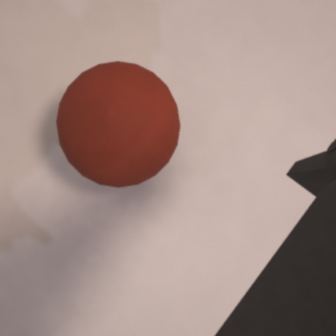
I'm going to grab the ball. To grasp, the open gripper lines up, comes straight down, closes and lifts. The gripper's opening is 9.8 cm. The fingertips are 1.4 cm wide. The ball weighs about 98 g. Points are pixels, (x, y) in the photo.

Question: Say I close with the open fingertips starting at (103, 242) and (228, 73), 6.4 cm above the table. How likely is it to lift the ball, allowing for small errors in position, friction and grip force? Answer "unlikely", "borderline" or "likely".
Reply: unlikely
